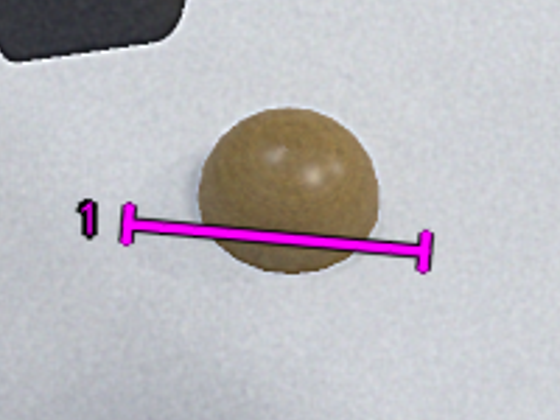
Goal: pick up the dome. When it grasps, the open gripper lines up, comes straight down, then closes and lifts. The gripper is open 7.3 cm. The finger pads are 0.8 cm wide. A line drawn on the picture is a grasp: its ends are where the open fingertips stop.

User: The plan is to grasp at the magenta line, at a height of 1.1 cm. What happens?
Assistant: A finger catches its edge, and pushes it aside.
